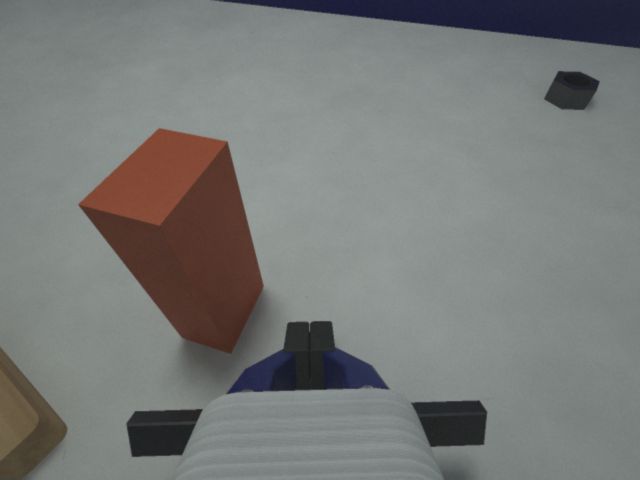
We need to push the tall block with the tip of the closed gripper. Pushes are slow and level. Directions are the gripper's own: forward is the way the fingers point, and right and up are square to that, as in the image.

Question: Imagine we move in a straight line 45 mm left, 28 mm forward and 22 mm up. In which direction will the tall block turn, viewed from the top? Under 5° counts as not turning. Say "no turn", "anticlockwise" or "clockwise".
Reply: anticlockwise

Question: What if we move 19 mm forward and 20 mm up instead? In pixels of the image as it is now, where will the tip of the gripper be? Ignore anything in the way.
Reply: (309, 283)

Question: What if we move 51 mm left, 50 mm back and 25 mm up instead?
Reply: (127, 351)
